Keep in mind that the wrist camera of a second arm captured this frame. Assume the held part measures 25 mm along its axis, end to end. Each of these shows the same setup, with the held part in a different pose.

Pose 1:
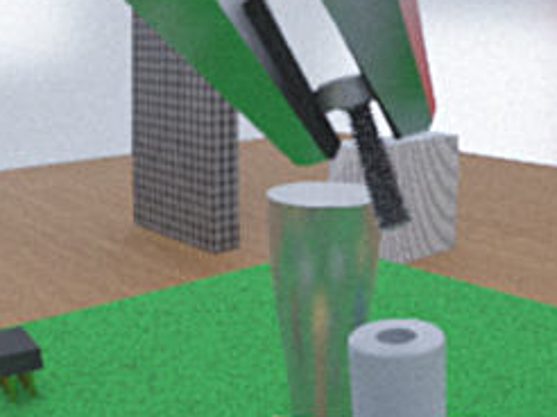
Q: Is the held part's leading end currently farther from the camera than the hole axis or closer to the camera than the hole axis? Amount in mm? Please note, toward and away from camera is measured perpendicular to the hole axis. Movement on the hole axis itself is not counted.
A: Closer, 2.5 mm
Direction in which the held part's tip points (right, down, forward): [0.30, 0.95, 0.08]
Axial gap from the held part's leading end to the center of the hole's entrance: 20.0 mm

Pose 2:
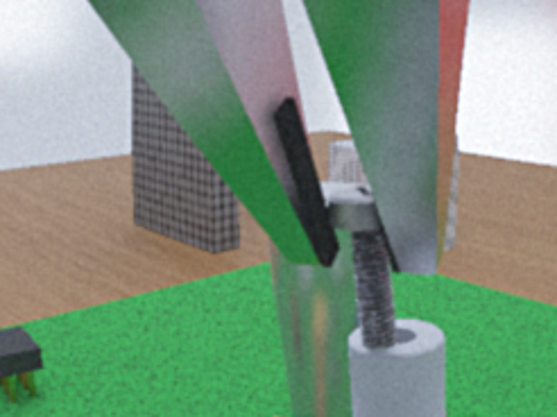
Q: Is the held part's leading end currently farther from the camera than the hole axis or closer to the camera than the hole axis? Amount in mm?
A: Closer, 7.8 mm
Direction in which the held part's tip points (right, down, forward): [0.09, 0.98, 0.16]
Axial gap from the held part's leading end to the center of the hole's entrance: 1.9 mm
